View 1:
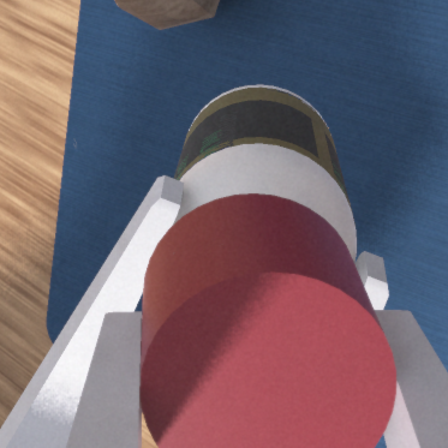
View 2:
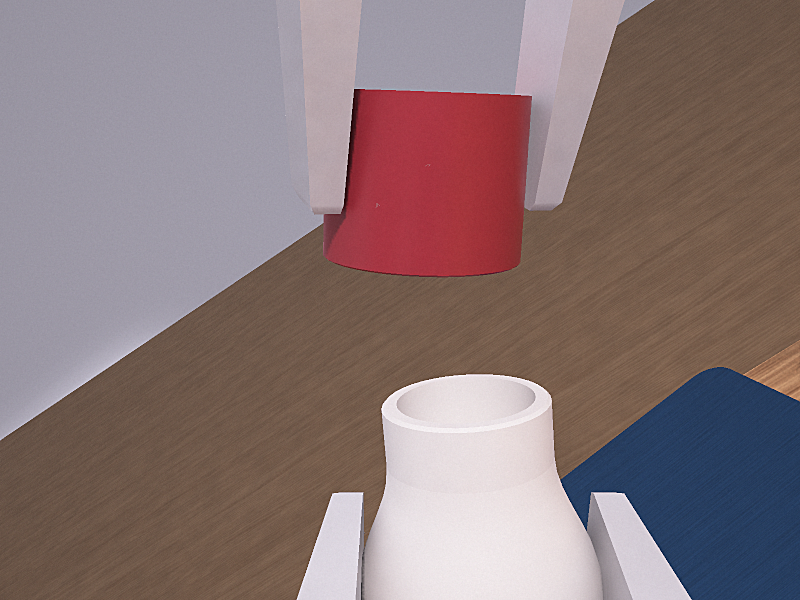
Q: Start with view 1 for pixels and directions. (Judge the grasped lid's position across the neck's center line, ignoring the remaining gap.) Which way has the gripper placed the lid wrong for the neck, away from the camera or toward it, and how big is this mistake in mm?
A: Toward the camera, 12.2 mm.
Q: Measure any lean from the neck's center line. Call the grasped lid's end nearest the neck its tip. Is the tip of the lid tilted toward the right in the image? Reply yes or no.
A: no
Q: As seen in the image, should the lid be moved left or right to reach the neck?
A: Right
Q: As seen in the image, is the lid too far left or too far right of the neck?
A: Too far left
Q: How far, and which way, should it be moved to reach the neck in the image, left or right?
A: 1.0 mm right
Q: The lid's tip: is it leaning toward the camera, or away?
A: toward
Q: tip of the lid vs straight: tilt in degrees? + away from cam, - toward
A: -4°
